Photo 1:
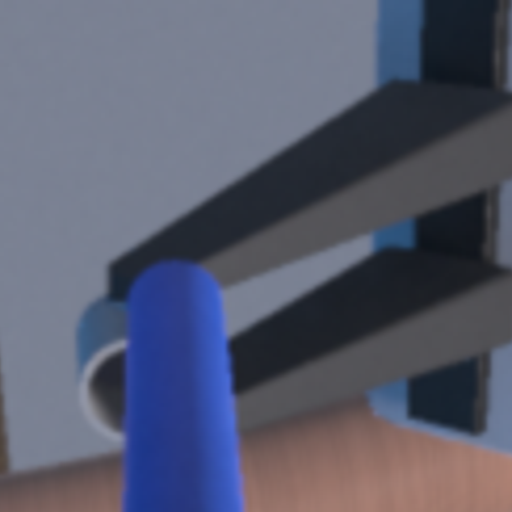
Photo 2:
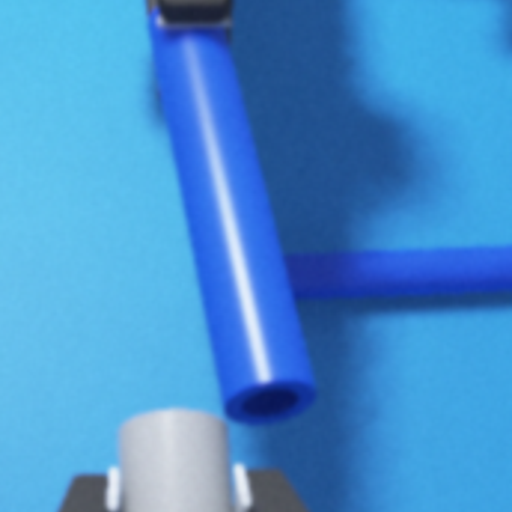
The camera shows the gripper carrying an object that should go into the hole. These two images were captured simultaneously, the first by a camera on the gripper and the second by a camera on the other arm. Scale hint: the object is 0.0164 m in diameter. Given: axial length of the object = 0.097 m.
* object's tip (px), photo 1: (175, 304)
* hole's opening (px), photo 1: (135, 391)
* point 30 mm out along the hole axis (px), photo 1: (147, 463)
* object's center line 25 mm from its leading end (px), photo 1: (177, 371)
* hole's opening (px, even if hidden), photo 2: (173, 432)
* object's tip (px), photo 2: (270, 403)
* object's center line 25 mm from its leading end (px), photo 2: (243, 285)
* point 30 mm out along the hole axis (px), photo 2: (166, 287)
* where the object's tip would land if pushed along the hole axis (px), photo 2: (270, 412)
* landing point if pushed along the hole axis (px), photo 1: (174, 300)
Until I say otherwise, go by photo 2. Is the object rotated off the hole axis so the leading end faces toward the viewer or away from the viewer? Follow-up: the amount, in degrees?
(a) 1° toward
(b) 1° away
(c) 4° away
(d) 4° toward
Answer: d
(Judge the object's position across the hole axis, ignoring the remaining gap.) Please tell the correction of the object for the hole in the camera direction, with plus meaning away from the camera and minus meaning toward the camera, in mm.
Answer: +6.0 mm
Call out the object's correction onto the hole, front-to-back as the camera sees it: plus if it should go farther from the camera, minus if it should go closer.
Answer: +6.0 mm
